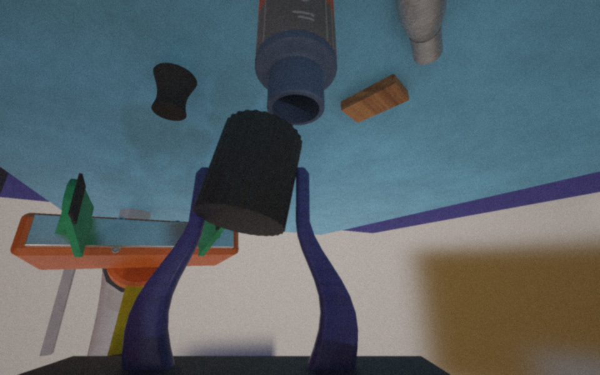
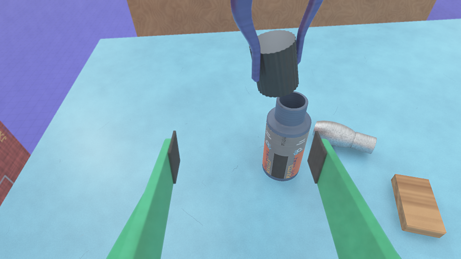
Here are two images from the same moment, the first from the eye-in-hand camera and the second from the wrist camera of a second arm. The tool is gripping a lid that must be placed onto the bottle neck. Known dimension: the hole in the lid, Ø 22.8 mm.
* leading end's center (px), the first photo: (263, 137)
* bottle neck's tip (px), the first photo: (295, 110)
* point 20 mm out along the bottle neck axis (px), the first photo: (295, 157)
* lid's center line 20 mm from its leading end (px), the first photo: (249, 188)
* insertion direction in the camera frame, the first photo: [0.00, -0.95, 0.32]
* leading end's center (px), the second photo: (277, 84)
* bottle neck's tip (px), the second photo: (292, 100)
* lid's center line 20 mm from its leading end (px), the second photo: (274, 57)
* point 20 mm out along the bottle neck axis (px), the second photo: (296, 75)
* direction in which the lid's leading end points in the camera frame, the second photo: [0.23, 0.69, 0.68]
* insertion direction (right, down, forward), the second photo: [0.02, 0.70, 0.71]
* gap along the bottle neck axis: 14.7 mm
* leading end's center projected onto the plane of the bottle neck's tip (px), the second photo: (275, 101)
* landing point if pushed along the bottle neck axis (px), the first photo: (265, 101)

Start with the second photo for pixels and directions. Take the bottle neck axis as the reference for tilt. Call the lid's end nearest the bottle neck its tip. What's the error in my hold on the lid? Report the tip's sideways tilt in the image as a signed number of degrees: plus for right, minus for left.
11.9°

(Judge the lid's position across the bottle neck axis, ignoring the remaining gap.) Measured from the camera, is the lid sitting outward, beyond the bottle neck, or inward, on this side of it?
Inward

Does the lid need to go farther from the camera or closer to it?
Farther from the camera, by 4.4 mm.

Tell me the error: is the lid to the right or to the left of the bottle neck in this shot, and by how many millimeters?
To the left, 11.1 millimeters

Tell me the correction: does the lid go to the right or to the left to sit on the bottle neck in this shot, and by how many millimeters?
To the right, 11.1 millimeters

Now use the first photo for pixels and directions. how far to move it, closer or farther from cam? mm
farther, 4.1 mm

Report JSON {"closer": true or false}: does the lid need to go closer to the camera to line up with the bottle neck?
{"closer": false}
